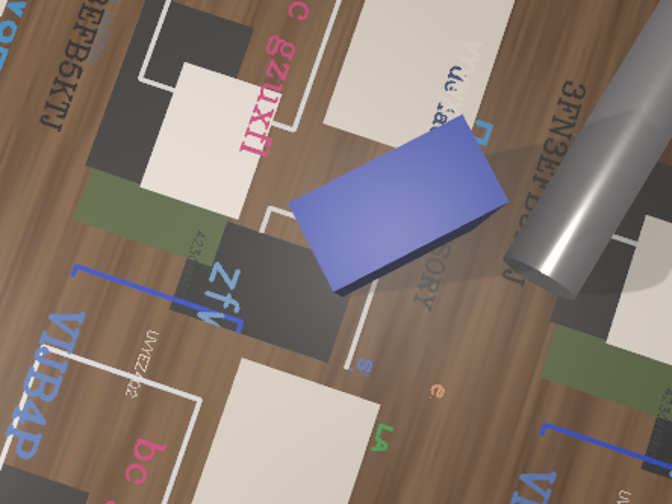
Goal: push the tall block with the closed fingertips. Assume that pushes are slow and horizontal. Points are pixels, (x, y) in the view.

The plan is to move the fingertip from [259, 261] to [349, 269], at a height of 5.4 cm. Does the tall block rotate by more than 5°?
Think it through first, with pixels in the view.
In the view, it goes mostly right.
The center of mass is at [394, 218]. Projected to the push's height, it's at [396, 210].
The push's line passes below the center of mass.
Pushing right, below the center of mass, turns it counterclockwise.
Answer: Yes
